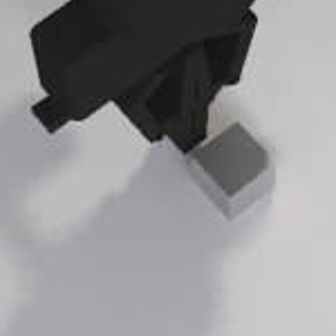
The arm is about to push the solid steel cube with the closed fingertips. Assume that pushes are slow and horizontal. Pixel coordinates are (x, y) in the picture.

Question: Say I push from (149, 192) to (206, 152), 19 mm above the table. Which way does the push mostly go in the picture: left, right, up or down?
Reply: right

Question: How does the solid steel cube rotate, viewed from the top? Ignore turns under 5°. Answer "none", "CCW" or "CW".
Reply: CW
